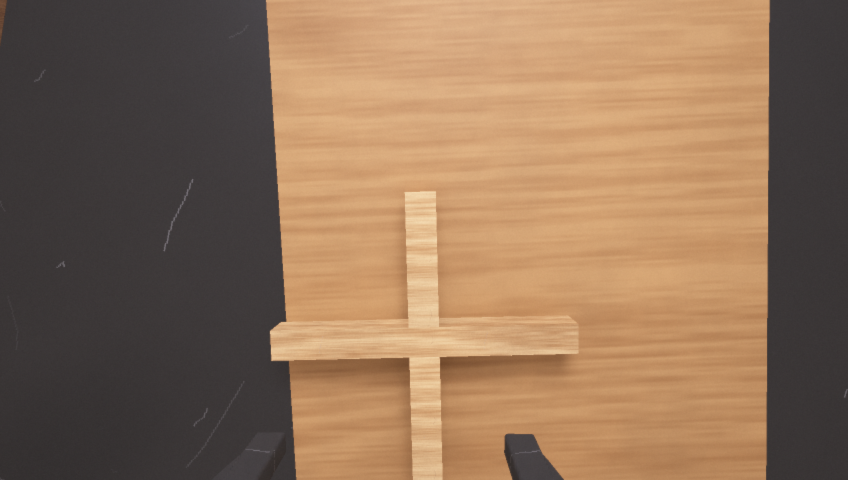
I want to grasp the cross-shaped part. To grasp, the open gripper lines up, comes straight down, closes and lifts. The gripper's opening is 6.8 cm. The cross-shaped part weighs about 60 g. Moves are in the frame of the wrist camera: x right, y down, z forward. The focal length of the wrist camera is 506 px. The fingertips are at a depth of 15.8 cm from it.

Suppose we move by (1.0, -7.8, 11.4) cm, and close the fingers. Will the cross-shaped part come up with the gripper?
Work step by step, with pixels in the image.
Open fingertips: (361, 212) and (488, 212)
Their height above the table: 1.2 cm
Way in: clear.
The fingers overlap it by 0.8 cm from their tips.
Width at the pads: 1.5 cm
Once gripped, the pads press on it head-on.
Weight: about 60 g
Center of mass: (424, 337), 6.9 cm horizontally from the middle of where it's gripped
The pads can hold that.
Answer: Yes.

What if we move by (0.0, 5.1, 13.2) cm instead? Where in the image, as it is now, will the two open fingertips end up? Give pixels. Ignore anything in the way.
(348, 439) and (467, 440)

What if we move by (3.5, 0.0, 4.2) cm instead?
(404, 400) and (576, 401)
